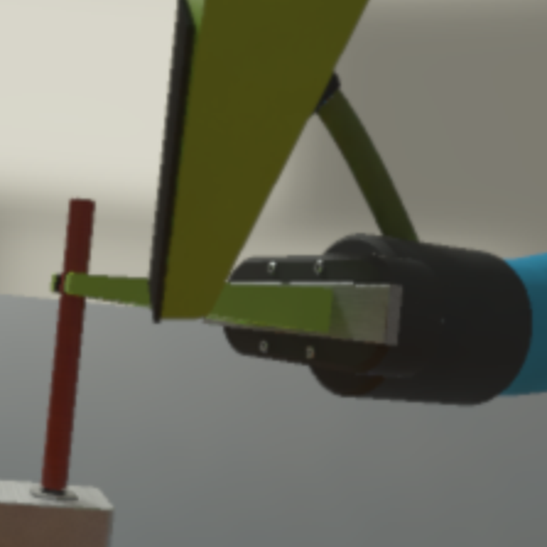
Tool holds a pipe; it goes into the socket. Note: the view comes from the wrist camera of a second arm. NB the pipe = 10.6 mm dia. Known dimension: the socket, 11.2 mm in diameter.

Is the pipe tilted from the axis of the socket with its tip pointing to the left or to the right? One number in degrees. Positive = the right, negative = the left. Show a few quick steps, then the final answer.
Tip at (53, 486)
50 mm back along its center line: (66, 360)
If it were straight, that would be at (66, 360)
The difference has a component of 0.0 px to the left
At about 2.53 px/mm, that's 0.0 / 2.53 = 0.0 mm
Its tail end leans asin(0.0 / 50) = 0° that way
Final answer: 0

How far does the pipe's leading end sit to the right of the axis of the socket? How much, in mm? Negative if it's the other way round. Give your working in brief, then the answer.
Tip at (53, 486), socket at (53, 491)
Gap along the axis ≈ 1.3 mm
Pushed straight in, it lands at (53, 490)
Its miss has a component of 0.3 px to the left
Scale that way ≈ 2.55 px/mm
Offset = 0.3 / 2.55 = 0.1 mm
Final answer: -0.1
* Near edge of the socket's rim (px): (53, 494)
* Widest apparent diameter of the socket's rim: 28 px
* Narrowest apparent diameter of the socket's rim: 6 px
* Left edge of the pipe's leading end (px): (40, 485)
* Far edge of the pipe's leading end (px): (54, 484)
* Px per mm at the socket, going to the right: 2.6
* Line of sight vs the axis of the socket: 78°
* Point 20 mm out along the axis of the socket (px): (58, 440)
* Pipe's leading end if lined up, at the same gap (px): (53, 488)
